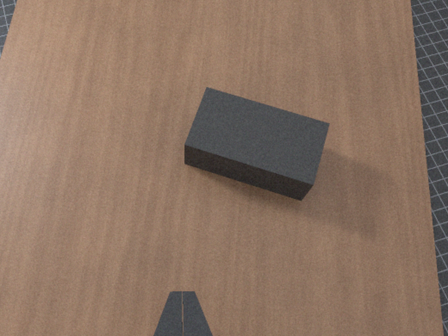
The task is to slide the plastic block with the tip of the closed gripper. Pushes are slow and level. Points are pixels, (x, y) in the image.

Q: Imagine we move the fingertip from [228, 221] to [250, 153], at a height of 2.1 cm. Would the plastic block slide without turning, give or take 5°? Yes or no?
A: Yes
